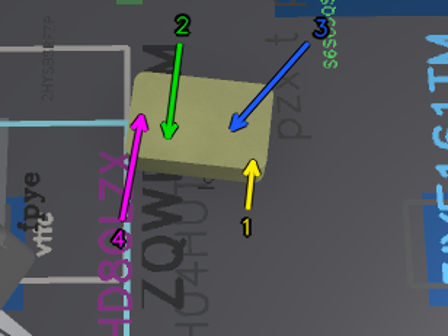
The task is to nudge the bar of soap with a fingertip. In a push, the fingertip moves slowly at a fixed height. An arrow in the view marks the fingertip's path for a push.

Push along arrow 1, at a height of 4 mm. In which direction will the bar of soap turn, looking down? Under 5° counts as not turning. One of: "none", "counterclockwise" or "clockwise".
counterclockwise
